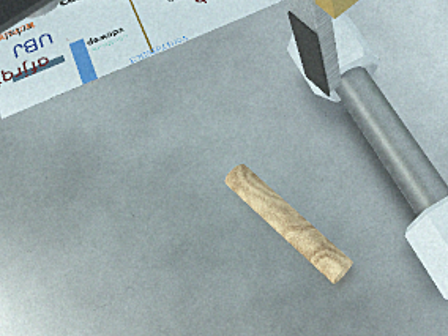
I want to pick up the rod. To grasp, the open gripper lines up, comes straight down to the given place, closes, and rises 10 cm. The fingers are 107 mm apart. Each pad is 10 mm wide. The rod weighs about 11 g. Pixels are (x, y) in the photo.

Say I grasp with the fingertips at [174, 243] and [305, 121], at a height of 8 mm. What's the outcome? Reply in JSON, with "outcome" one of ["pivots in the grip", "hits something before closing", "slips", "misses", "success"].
{"outcome": "success"}
